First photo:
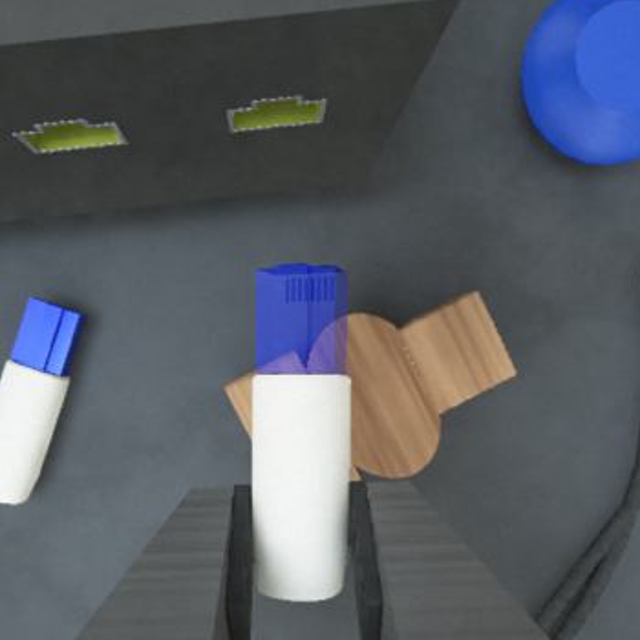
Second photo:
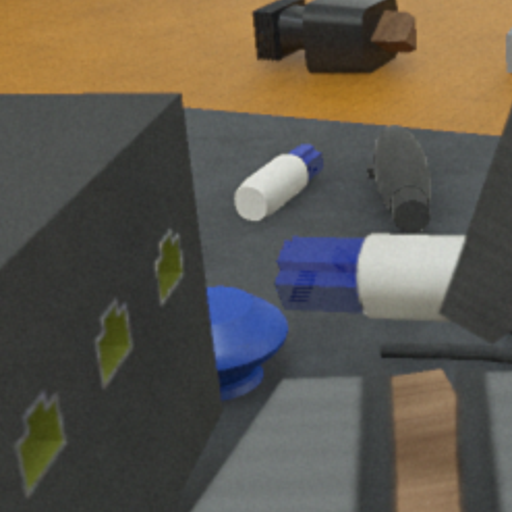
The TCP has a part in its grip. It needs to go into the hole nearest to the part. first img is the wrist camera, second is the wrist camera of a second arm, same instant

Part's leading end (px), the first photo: (302, 270)
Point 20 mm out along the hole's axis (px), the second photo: (279, 270)
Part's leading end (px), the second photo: (287, 272)
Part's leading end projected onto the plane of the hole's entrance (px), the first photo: (285, 118)
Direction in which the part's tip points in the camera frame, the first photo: [0.01, -1.00, -0.06]

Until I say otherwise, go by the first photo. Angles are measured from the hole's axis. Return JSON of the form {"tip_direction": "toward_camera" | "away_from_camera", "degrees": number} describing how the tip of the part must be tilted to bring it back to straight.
{"tip_direction": "toward_camera", "degrees": 2}

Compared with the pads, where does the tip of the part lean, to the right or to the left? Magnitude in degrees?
Right, 2 degrees

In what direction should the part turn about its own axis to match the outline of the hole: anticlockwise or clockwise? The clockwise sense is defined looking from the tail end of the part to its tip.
Clockwise
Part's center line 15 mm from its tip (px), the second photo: (368, 275)
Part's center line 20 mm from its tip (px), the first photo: (301, 409)
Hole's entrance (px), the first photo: (276, 116)
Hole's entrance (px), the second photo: (169, 268)
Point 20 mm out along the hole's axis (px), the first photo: (293, 262)

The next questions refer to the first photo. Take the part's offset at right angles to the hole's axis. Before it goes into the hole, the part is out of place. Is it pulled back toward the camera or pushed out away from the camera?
Pushed out

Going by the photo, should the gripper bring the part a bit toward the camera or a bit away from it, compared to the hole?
A bit toward the camera, 1.2 mm.
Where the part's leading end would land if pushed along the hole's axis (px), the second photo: (172, 271)

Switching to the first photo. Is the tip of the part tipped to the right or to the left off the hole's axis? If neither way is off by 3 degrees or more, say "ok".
Right

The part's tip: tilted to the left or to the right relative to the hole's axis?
Right
